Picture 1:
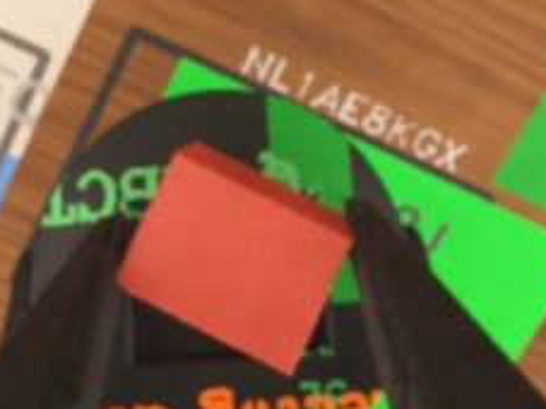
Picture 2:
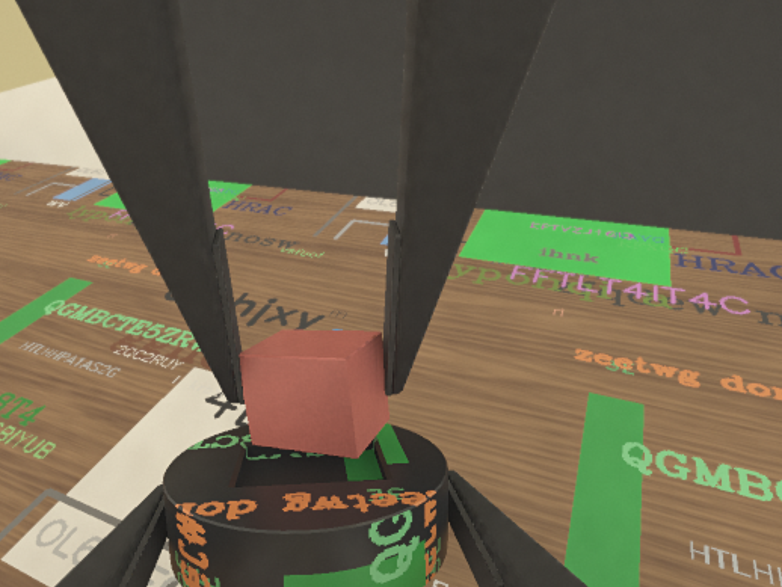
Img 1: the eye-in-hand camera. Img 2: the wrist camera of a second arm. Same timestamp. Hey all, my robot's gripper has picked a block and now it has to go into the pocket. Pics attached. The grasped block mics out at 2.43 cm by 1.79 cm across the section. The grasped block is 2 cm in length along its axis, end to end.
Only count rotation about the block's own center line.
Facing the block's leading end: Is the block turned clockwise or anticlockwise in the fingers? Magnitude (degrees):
Anticlockwise, 29 degrees

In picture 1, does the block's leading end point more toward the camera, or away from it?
Away

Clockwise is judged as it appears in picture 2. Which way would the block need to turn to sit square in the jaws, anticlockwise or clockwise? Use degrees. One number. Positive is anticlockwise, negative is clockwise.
29
